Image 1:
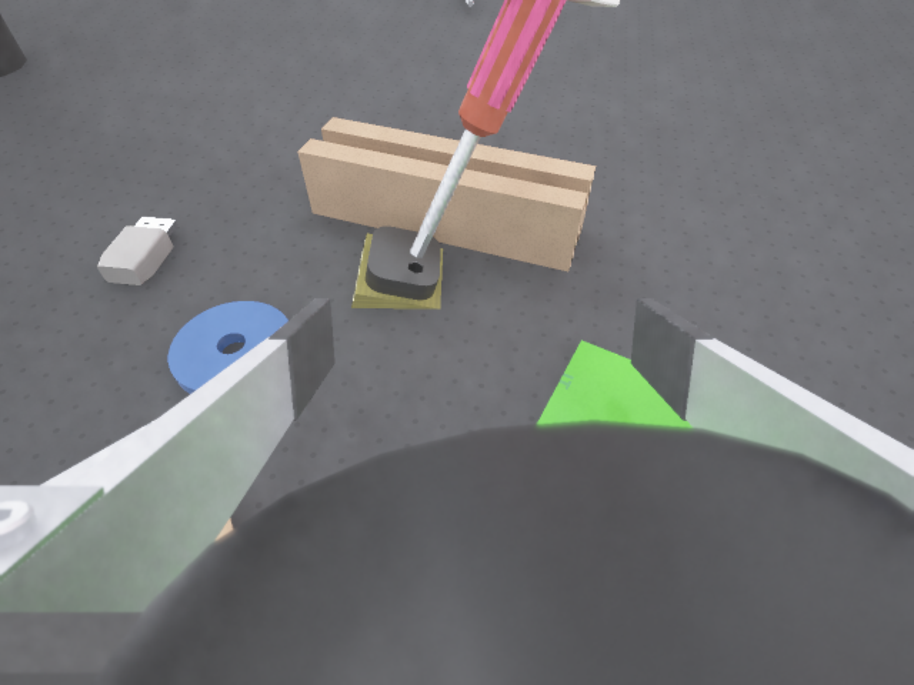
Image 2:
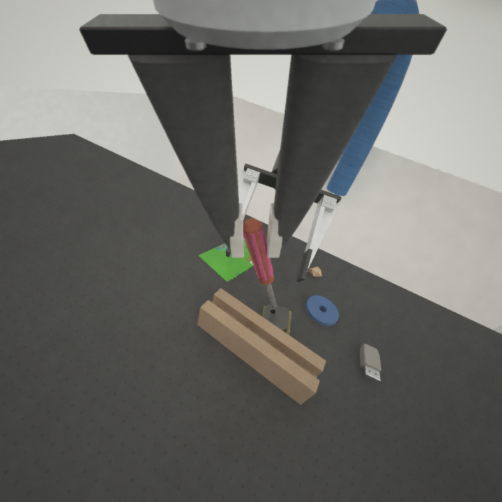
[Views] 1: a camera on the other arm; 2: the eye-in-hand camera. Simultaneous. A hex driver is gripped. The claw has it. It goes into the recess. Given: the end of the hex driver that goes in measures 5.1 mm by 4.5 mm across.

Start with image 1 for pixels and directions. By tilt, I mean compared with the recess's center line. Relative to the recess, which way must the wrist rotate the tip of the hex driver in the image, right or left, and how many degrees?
Right, 10 degrees
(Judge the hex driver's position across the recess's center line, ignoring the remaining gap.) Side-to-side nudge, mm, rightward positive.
1 mm
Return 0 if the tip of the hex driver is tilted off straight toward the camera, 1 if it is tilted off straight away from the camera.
0
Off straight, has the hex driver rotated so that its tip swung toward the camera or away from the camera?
Toward the camera
